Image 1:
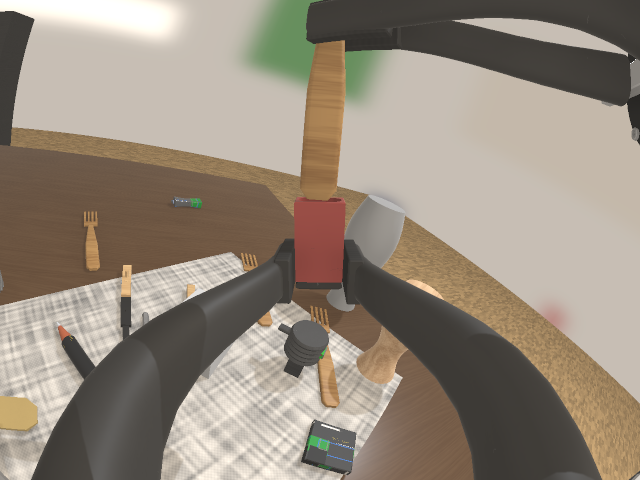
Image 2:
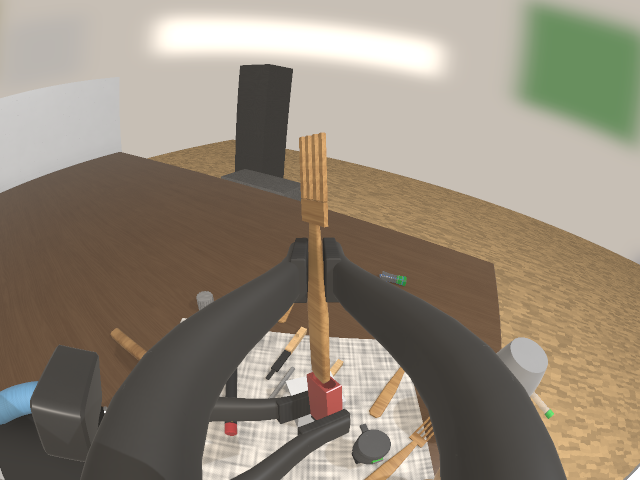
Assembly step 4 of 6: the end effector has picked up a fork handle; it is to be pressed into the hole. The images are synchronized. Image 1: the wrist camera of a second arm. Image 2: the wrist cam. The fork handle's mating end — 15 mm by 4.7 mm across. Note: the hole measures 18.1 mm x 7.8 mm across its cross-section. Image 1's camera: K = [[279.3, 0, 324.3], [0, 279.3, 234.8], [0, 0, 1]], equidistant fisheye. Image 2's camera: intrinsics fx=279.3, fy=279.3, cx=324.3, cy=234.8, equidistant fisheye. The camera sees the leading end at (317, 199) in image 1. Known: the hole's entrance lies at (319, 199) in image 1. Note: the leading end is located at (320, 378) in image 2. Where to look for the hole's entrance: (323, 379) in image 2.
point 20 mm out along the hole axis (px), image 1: (320, 151)
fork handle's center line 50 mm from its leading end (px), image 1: (327, 76)
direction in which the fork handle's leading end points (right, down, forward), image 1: [-0.08, 0.93, 0.35]
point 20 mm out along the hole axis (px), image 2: (321, 351)
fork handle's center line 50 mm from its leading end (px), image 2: (317, 302)
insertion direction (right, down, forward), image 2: [0.05, 0.98, 0.19]
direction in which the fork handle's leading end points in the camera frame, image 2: [0.03, 0.97, 0.25]
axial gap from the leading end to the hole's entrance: 0.4 mm
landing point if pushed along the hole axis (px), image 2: (320, 379)
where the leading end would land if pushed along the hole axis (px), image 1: (317, 200)
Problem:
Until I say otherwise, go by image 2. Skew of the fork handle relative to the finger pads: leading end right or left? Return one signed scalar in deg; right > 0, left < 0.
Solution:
1.2
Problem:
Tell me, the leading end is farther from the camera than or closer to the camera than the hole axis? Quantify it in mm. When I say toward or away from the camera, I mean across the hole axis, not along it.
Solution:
farther, 0.4 mm
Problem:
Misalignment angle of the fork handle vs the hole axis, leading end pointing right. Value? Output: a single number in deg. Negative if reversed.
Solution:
-0.9
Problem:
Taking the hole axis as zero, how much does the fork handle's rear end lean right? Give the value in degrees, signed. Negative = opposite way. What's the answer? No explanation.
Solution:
0.9
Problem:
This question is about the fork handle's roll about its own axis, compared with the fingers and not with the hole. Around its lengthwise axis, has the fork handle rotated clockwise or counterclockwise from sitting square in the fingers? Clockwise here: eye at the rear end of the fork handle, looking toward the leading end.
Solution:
counterclockwise
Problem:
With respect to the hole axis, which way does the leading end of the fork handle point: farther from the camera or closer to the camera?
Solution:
farther
